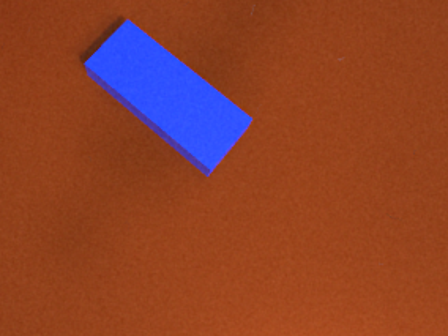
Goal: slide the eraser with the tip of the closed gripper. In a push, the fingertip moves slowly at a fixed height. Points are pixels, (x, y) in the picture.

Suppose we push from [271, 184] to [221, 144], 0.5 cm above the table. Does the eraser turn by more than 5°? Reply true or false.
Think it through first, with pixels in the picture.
In the picture, it goes mostly left.
The center of mass is at [166, 96].
The push's line passes through the center of mass.
Pushing left, through the center of mass, slides it with almost no turn.
Answer: false
